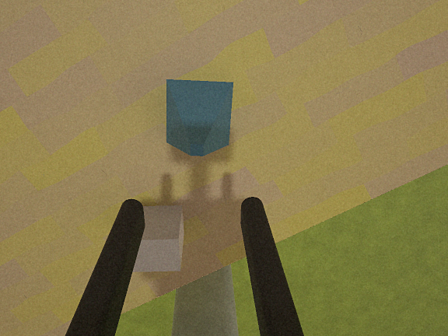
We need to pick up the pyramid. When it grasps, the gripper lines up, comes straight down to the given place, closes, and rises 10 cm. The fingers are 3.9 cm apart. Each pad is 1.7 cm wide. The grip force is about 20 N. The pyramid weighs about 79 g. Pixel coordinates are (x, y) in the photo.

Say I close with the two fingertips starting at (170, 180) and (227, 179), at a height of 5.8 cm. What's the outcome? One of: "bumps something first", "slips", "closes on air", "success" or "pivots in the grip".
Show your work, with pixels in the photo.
Way in: clear.
Between the pads: nothing. They close 1.3 cm to the side of it.
Answer: closes on air
